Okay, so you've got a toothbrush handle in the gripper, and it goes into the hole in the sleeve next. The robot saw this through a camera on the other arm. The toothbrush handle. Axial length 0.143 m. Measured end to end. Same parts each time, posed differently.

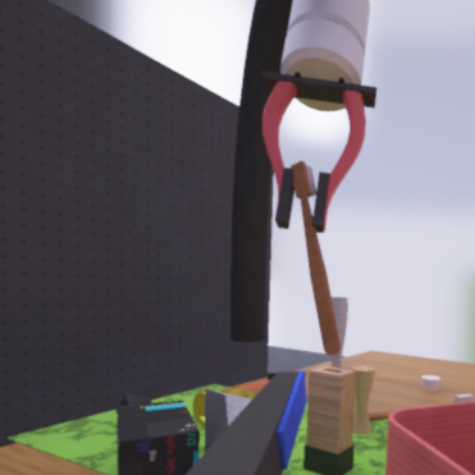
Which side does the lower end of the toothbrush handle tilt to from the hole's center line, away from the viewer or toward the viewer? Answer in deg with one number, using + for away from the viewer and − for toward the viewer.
-10
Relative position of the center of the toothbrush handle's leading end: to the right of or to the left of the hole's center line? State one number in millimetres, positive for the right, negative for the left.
0.0
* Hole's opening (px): (332, 370)

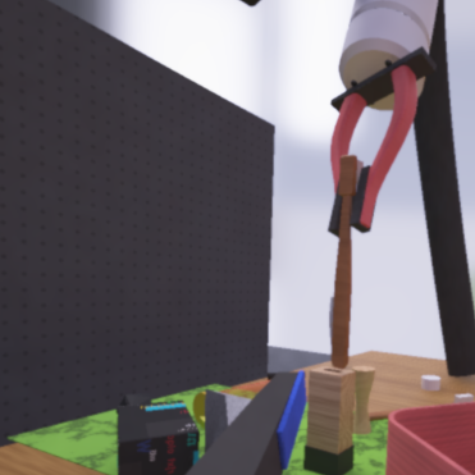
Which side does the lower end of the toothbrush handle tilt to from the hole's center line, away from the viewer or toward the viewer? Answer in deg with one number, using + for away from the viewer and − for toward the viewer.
+3
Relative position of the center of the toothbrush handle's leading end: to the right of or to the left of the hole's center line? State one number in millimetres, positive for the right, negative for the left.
+4.6
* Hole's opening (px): (332, 370)

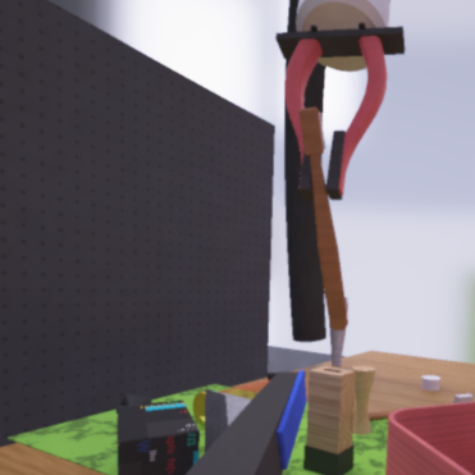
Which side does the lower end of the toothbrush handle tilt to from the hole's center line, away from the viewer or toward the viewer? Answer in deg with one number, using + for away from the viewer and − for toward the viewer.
+16
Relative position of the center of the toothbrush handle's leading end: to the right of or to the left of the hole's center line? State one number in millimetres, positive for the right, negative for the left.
+3.7
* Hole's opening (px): (332, 370)

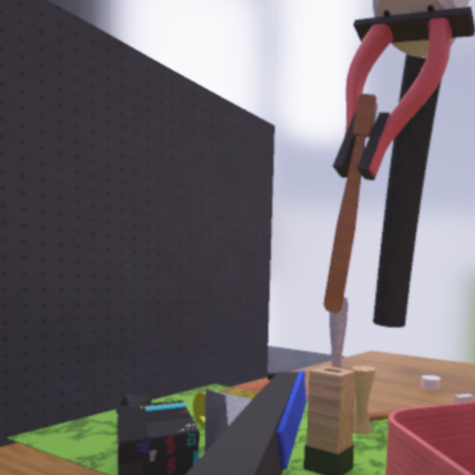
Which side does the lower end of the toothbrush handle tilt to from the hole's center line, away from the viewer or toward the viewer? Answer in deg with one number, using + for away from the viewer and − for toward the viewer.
+5
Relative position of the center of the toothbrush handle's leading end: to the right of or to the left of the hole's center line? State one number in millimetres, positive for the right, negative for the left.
-2.5
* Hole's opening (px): (332, 370)

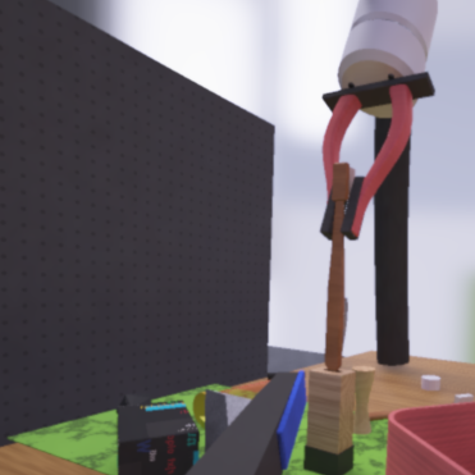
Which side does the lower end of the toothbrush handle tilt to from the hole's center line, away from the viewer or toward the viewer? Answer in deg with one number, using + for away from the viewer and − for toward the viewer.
0
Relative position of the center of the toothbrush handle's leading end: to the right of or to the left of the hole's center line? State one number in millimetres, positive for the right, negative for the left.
0.0
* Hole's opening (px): (332, 370)

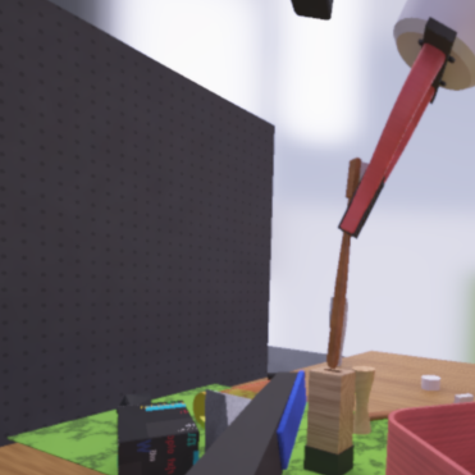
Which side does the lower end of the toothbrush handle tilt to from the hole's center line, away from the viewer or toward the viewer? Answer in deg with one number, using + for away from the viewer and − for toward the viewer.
+3
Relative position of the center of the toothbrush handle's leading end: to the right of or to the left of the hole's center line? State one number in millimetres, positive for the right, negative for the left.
-0.9
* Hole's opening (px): (332, 370)
